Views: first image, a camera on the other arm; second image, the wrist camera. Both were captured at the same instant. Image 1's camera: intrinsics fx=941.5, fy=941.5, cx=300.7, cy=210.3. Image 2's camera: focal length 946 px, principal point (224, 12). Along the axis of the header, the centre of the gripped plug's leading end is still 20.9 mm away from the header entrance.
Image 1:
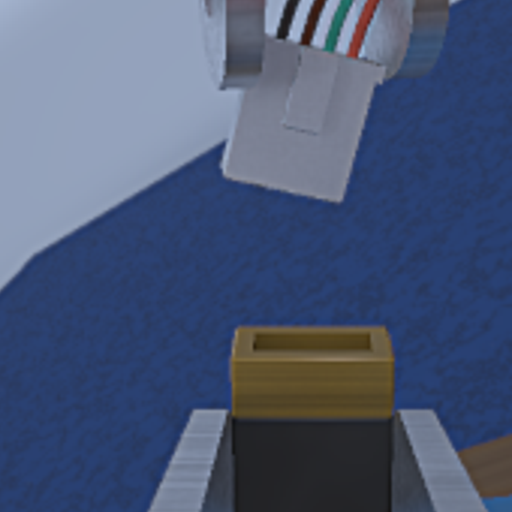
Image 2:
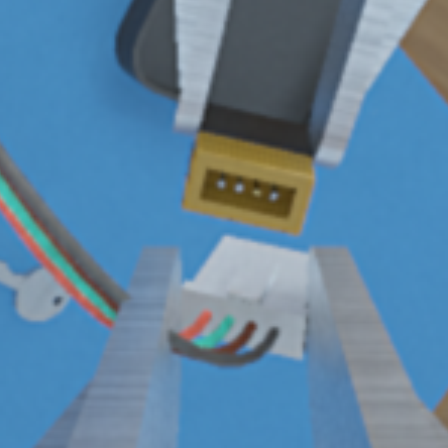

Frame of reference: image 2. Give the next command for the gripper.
Swing the gripped plug's back end 14° right and 3° away from the camera, pivoting on its leading end. Twist it 8° clockwise, as seen from its back end. Move the gripped plug 4 mm left and 1 mm toward the camera. Then push it straight in.
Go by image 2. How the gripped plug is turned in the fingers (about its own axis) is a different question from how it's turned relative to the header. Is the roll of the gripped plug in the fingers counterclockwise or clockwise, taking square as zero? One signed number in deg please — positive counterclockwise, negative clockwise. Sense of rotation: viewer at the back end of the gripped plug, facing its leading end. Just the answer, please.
-5
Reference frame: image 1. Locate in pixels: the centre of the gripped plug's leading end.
(280, 185)
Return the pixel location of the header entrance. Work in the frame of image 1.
(312, 341)
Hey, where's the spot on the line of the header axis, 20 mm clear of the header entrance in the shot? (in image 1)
(312, 192)
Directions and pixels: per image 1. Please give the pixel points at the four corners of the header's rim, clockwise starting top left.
(254, 332), (369, 332), (372, 350), (252, 350)
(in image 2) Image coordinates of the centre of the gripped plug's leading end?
(273, 263)
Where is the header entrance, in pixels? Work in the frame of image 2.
(247, 194)
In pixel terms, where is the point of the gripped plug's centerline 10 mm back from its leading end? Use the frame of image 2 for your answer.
(255, 295)
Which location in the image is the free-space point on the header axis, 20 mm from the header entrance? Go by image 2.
(245, 253)
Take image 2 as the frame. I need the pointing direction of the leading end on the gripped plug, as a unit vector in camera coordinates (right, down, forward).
[0.28, -0.19, 0.94]
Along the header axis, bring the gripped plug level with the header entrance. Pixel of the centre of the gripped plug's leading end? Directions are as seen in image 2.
(271, 199)
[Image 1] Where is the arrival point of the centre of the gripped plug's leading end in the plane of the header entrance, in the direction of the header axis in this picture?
(281, 341)
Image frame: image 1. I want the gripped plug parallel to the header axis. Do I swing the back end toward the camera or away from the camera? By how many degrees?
0°
